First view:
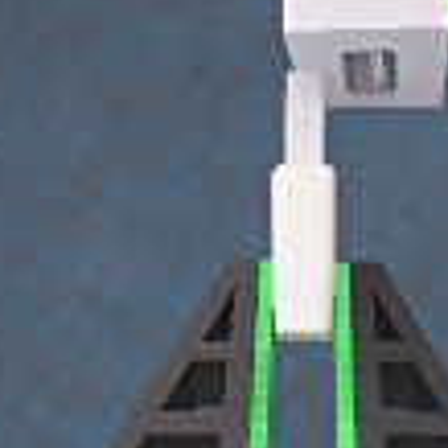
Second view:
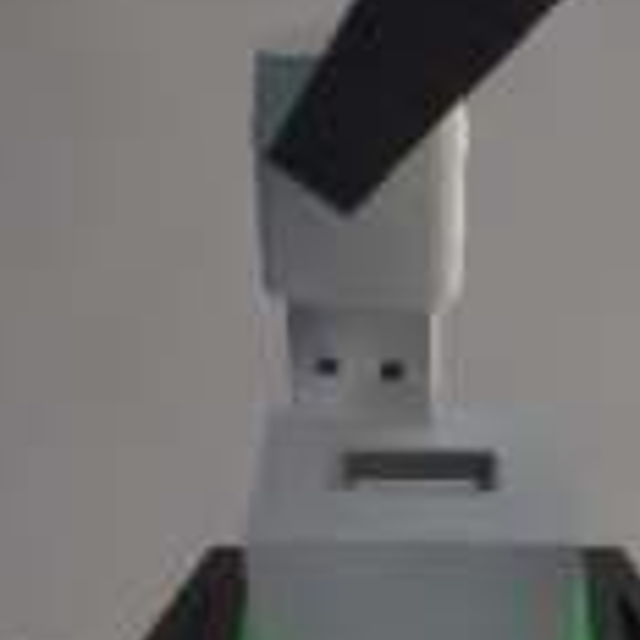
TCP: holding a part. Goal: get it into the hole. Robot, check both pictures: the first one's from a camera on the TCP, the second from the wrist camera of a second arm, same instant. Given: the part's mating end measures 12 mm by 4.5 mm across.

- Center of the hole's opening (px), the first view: (370, 72)
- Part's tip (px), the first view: (305, 88)
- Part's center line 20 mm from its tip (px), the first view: (304, 242)
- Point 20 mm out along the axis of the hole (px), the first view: (370, 234)
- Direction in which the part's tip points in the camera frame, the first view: [0.01, -0.97, 0.24]
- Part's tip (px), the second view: (365, 410)
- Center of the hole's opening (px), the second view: (415, 470)
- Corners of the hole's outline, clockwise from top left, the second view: (341, 452), (490, 453), (492, 489), (336, 487)
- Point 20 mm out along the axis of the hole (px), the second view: (414, 243)
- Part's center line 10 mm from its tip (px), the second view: (363, 309)
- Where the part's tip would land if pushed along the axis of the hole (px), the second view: (365, 413)
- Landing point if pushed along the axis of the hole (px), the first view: (305, 86)
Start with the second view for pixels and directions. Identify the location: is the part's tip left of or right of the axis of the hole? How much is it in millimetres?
4.0 mm left
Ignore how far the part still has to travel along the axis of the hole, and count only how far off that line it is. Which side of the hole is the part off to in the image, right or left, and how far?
Left, 4.0 mm
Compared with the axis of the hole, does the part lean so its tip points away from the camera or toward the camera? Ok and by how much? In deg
0.7 degrees away
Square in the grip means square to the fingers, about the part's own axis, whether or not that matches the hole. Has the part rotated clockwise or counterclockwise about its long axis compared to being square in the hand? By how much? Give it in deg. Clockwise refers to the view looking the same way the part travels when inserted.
0.0 degrees
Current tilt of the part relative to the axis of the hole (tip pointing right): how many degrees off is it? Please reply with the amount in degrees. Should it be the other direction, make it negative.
-0.5
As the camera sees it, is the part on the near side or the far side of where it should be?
the far side
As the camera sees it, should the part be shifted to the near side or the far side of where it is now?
the near side
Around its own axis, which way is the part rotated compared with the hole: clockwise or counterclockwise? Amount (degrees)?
5.6 degrees clockwise
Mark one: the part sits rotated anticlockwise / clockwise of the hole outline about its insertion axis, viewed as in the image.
clockwise
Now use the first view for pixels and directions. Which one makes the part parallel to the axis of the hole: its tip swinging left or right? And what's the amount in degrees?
0.7 degrees right
